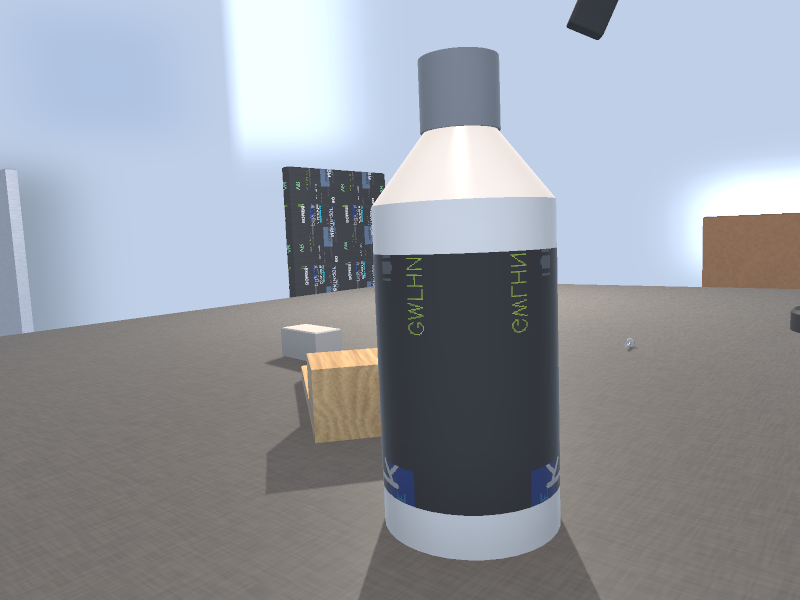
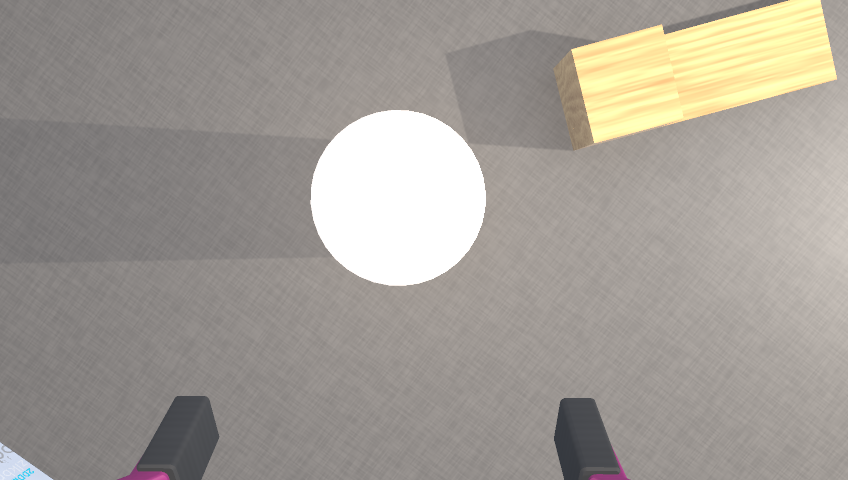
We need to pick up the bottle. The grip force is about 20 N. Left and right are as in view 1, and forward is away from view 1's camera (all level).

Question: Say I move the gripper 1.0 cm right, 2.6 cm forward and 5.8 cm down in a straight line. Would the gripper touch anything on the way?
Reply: No
